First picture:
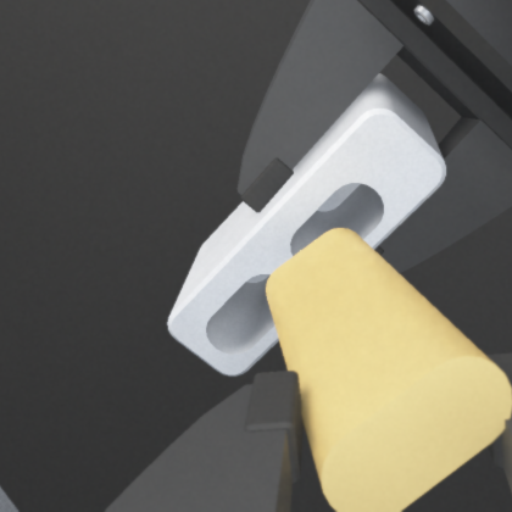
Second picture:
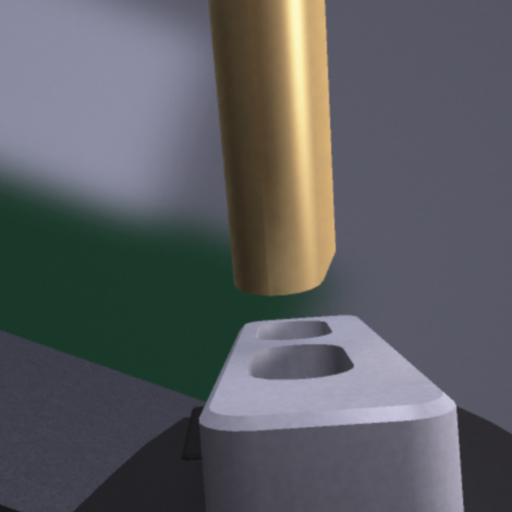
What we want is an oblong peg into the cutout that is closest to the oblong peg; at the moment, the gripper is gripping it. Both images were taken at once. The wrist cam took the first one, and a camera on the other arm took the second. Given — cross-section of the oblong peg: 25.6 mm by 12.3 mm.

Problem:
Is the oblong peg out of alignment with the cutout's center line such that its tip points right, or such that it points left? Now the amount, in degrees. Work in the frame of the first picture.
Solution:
Left, 10°

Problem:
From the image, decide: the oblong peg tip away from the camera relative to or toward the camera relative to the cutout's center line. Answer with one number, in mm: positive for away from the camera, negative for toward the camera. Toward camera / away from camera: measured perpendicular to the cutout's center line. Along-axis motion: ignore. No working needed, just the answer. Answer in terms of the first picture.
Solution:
6

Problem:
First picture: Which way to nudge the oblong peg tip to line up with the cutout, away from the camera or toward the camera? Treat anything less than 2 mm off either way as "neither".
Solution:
Toward

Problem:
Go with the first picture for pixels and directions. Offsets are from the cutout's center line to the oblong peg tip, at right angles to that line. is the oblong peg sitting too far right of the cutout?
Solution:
no

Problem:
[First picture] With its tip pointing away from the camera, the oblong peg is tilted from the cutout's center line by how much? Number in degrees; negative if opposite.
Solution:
13

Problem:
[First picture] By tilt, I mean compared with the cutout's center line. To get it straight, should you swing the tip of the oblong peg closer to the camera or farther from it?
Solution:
closer

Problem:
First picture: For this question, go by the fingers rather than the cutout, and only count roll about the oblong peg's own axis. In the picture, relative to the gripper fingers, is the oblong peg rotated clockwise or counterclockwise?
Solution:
It's rotated counterclockwise.

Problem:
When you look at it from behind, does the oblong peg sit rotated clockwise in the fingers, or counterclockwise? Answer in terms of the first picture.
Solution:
counterclockwise

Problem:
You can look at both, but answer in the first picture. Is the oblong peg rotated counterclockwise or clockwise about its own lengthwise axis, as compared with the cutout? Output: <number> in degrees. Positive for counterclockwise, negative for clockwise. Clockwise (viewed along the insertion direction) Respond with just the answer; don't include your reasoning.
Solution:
-13

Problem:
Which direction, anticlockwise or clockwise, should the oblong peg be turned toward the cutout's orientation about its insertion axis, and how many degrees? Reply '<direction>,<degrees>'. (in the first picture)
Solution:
anticlockwise,13
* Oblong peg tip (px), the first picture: [316, 271]
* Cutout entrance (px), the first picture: [336, 228]
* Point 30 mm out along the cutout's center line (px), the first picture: [334, 285]
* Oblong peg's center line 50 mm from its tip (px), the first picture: [361, 345]
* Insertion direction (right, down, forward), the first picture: [0.03, -0.37, 0.93]
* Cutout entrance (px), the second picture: [298, 359]
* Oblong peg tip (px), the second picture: [288, 264]
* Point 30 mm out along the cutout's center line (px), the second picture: [282, 139]
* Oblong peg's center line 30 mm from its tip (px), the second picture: [274, 50]
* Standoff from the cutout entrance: 13 mm
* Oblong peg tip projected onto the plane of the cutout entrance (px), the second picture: [294, 351]
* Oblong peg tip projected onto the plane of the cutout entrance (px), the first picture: [318, 248]
